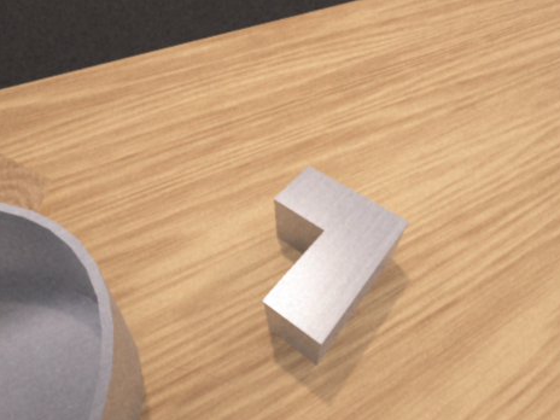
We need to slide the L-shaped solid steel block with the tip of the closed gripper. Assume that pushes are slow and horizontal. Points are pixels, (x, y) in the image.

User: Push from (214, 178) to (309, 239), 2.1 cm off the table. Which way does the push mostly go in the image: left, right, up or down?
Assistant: right

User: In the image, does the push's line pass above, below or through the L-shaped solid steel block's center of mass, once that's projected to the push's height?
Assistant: Through it

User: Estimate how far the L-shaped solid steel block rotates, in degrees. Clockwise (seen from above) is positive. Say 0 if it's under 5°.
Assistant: 0
